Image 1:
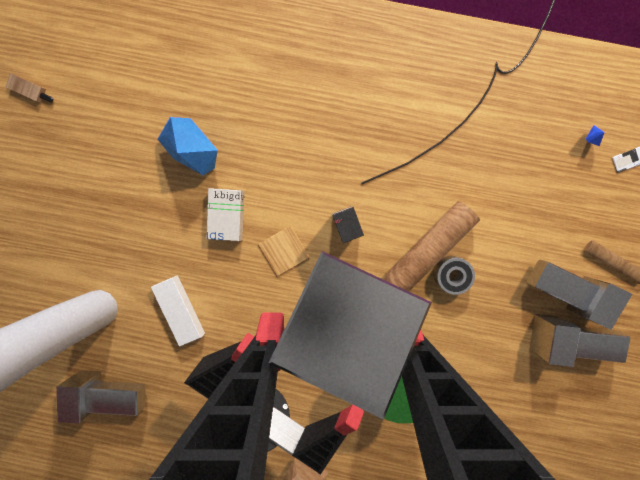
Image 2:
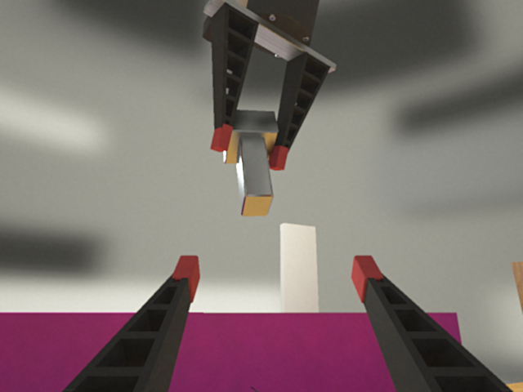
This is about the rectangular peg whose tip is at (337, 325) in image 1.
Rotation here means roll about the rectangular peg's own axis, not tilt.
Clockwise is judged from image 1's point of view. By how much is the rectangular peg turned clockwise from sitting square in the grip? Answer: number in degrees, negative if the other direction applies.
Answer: 25.2
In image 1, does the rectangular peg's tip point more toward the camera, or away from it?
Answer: away
